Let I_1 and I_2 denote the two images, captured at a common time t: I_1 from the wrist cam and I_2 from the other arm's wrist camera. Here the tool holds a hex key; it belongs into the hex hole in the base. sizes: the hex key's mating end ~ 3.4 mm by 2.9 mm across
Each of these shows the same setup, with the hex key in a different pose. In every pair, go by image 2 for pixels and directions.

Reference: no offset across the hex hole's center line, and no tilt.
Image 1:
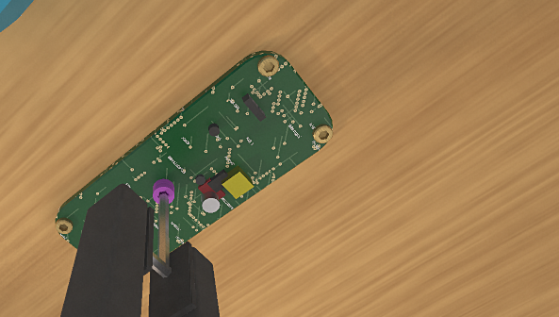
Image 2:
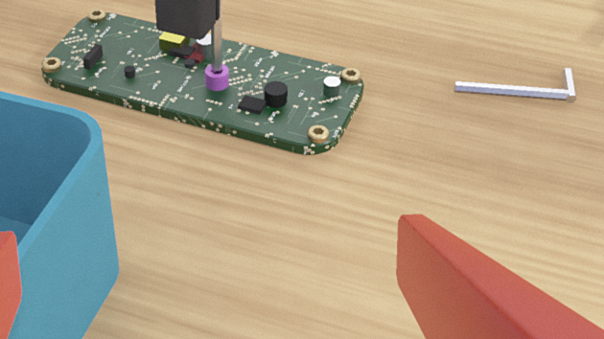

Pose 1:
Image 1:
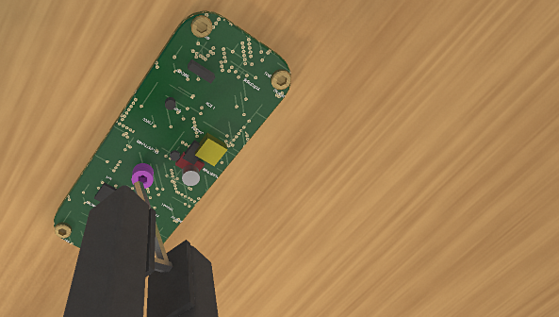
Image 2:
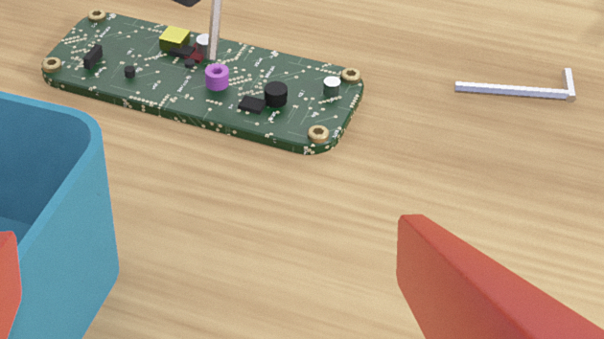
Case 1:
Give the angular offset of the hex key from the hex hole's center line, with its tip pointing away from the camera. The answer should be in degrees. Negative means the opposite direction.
-16.0

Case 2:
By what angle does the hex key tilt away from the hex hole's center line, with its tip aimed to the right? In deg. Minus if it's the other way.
-5.9

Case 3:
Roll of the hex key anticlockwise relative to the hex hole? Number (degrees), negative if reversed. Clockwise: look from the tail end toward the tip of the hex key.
-1.9
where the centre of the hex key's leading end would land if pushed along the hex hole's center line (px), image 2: (212, 73)
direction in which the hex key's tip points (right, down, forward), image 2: [-0.07, 0.85, 0.52]

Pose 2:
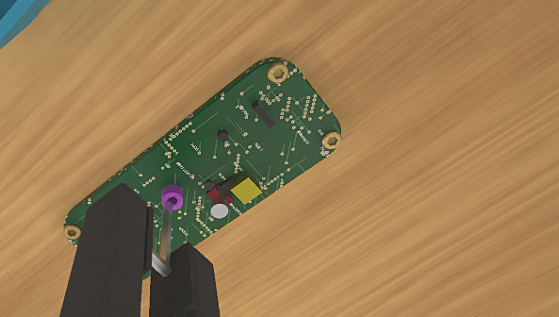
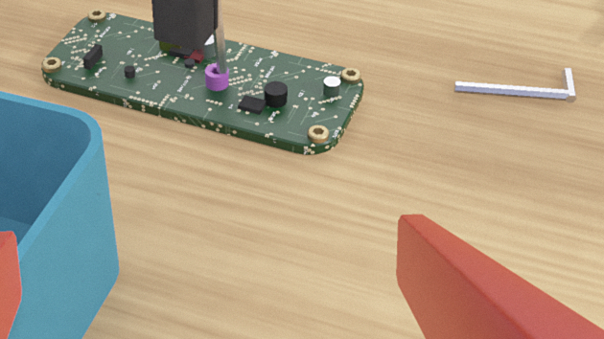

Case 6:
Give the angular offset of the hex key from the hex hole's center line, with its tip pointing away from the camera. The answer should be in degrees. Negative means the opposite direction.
4.6

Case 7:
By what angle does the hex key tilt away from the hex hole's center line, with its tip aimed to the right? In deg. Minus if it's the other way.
4.1

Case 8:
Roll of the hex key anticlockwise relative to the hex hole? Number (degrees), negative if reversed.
0.0
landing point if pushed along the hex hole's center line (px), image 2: (222, 71)
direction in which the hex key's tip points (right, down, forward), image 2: [0.11, 0.61, 0.78]

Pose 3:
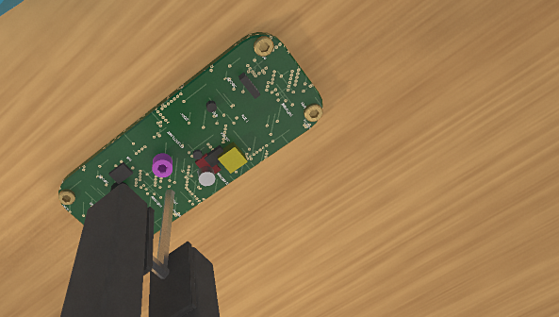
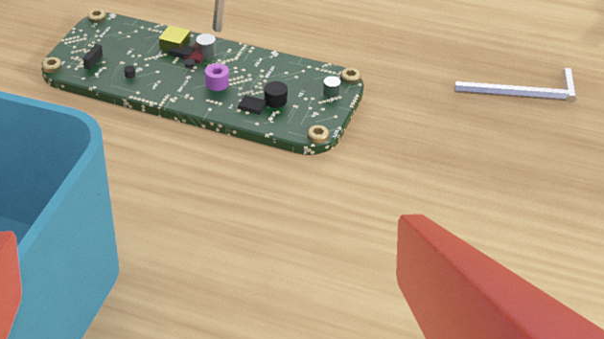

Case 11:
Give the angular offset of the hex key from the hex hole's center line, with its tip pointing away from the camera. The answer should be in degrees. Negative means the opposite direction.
2.3

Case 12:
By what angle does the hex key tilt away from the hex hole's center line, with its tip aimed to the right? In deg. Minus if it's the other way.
-5.7

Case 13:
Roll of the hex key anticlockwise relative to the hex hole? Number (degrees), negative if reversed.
1.4
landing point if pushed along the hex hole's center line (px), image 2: (217, 64)
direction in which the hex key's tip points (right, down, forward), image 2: [-0.06, 0.64, 0.76]

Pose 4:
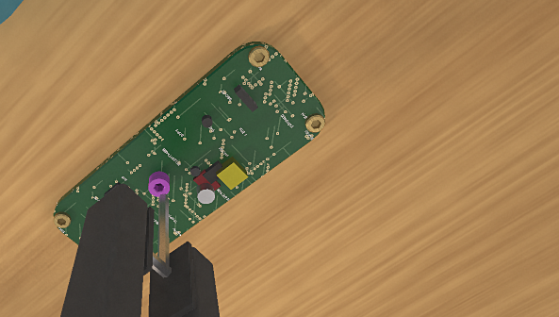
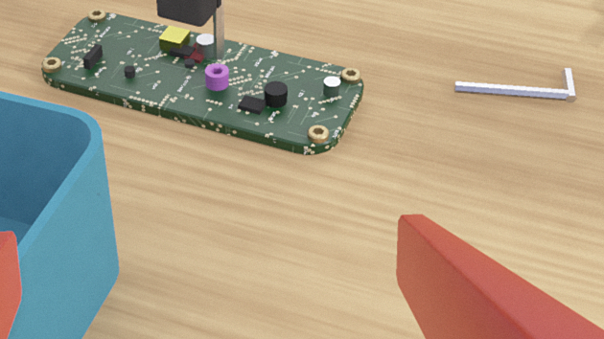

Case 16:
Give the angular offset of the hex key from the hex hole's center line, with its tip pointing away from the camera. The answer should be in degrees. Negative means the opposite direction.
0.0

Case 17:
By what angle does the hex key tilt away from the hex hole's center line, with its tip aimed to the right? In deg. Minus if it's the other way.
0.0

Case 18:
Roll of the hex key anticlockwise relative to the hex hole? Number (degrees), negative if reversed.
-1.3
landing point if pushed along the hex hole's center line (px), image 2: (219, 66)
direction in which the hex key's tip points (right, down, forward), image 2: [0.04, 0.67, 0.74]
